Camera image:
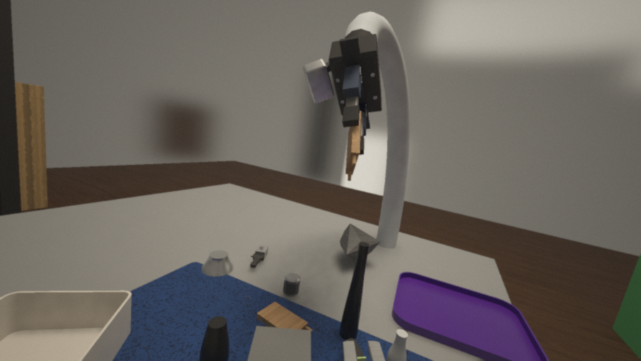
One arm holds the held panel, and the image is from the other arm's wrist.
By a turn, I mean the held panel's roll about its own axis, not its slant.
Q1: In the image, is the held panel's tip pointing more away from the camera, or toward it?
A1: Toward

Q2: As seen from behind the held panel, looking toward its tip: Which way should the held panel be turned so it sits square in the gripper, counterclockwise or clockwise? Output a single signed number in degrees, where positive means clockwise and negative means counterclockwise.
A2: +20

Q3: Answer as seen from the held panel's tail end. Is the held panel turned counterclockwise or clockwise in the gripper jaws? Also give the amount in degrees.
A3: Counterclockwise, 20°

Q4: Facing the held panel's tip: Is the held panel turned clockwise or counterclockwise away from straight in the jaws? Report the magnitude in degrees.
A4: Clockwise, 20°
